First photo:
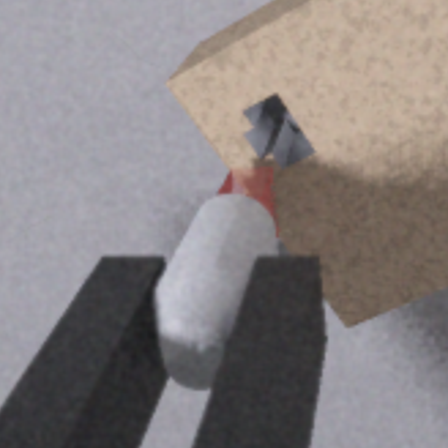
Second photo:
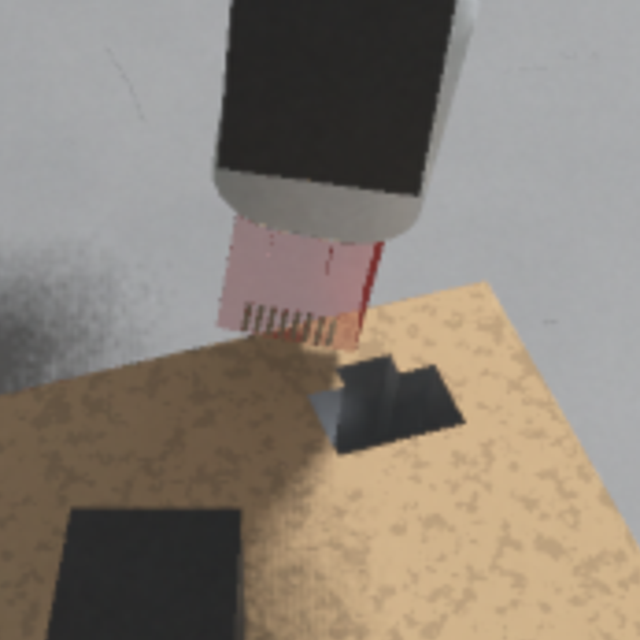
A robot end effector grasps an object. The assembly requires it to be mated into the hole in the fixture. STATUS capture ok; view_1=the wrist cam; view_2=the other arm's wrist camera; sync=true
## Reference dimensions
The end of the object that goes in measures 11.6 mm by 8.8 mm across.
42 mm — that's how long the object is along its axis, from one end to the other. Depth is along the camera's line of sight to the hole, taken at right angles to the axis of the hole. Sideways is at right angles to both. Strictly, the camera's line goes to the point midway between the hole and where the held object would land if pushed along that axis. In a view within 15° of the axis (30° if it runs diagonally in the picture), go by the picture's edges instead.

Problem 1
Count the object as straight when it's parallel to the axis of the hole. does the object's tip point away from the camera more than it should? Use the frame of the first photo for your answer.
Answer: yes
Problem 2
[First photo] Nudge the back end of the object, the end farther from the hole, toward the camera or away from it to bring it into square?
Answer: Away from it
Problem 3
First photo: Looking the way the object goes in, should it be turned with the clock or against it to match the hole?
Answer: Against it
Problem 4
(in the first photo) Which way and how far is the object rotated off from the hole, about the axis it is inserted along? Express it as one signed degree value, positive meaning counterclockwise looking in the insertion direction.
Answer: -27.5°
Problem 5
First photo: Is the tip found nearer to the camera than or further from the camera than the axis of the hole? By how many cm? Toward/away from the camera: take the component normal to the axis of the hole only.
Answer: Further, 1.01 cm
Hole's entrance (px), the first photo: [279, 132]
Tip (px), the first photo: [256, 199]
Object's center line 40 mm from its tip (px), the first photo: [197, 347]
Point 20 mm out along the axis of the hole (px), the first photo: [257, 189]
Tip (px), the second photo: [289, 311]
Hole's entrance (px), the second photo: [387, 409]
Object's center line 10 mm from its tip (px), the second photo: [307, 230]
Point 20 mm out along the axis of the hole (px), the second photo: [419, 244]
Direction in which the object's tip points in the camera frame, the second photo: [-0.15, 0.55, 0.82]
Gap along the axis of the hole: 0.60 cm
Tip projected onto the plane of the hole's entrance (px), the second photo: [283, 358]
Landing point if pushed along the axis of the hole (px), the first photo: [262, 182]
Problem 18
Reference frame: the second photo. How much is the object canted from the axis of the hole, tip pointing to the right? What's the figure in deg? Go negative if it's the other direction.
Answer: -3.5
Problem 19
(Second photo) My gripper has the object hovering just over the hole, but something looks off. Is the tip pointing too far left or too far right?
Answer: Too far left.
